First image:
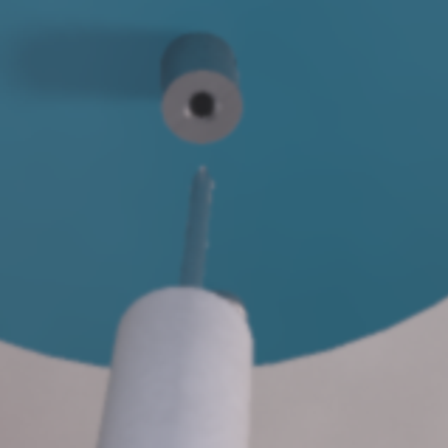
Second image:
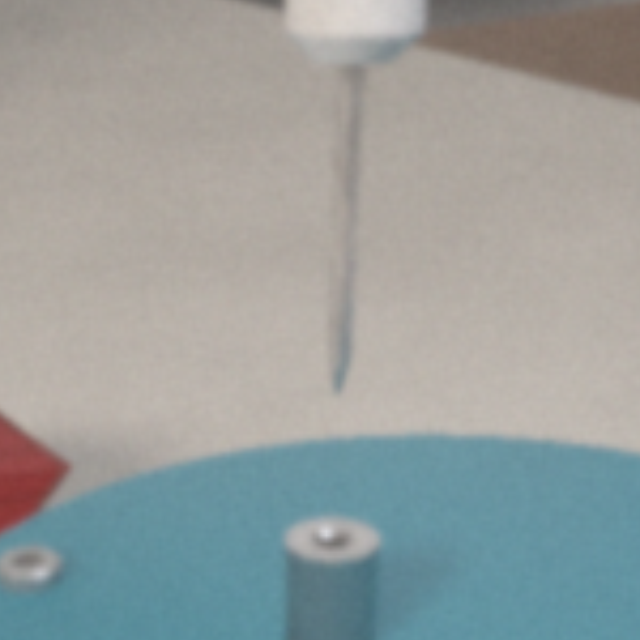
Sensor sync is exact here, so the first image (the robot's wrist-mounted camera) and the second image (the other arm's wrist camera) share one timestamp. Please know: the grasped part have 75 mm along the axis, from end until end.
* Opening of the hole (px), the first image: (202, 107)
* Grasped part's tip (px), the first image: (203, 167)
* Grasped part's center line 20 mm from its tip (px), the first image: (190, 290)
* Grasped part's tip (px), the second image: (337, 394)
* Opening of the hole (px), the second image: (332, 539)
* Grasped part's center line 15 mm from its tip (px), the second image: (346, 203)
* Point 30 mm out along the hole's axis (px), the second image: (340, 177)
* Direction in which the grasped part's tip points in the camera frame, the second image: [0.00, 0.90, 0.44]
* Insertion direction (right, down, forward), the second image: [0.03, 0.85, 0.53]
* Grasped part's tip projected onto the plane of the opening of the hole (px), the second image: (334, 537)
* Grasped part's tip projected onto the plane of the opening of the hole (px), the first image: (198, 107)
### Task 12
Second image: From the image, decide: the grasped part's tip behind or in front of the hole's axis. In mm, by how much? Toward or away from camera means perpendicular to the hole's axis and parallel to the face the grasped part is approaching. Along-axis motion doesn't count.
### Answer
Behind, 0.3 mm
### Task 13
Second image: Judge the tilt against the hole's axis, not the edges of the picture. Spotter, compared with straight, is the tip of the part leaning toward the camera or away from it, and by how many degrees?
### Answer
Toward the camera, 6°
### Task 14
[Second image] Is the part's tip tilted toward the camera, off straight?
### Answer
Yes.
